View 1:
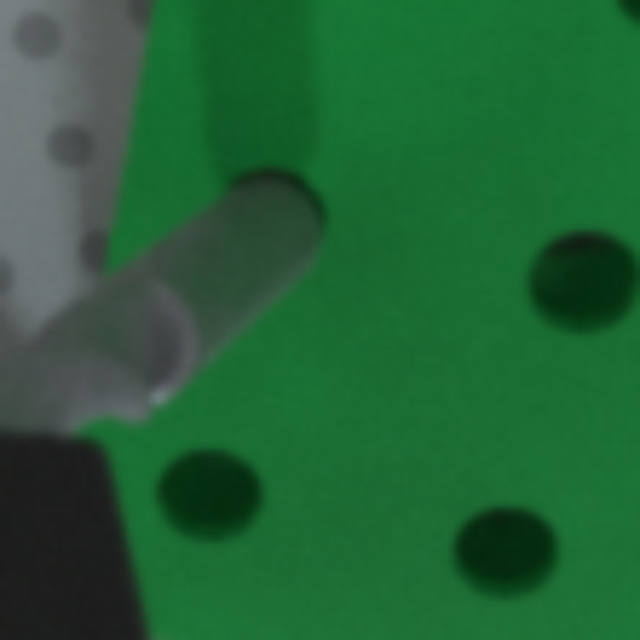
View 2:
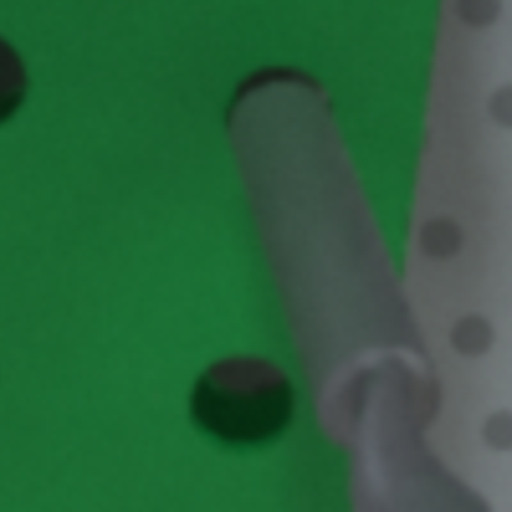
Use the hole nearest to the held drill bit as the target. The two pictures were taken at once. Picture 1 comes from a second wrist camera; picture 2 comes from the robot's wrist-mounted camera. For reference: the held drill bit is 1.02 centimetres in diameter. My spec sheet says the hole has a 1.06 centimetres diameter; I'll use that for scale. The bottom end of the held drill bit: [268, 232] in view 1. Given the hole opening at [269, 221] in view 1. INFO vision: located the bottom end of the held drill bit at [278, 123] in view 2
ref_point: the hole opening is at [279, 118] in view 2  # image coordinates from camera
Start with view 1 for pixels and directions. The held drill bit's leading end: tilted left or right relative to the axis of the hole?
right
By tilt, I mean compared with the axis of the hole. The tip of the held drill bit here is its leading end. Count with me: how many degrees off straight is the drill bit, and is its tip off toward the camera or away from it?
14 degrees, away from the camera.
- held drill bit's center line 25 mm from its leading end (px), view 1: [206, 282]
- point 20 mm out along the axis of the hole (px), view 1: [259, 315]
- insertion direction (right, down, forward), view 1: [0.08, -0.56, 0.83]
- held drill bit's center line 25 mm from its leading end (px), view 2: [324, 250]
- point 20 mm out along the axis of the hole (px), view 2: [274, 169]
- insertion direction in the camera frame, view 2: [-0.11, -0.19, 0.98]
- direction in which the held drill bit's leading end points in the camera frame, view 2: [-0.28, -0.41, 0.87]
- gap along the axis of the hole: 2.5 mm
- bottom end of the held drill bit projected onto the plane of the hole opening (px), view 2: [279, 118]
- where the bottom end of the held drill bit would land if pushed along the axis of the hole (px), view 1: [269, 221]
